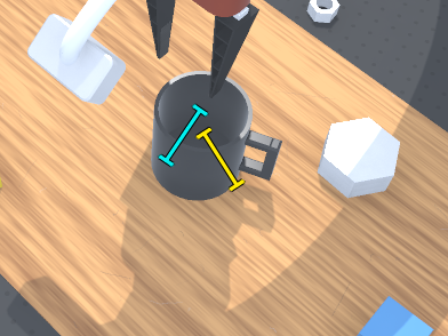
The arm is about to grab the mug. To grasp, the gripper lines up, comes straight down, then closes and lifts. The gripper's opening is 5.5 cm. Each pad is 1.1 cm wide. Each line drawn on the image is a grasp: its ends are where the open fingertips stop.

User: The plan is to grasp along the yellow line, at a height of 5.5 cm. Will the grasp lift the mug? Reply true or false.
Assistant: true
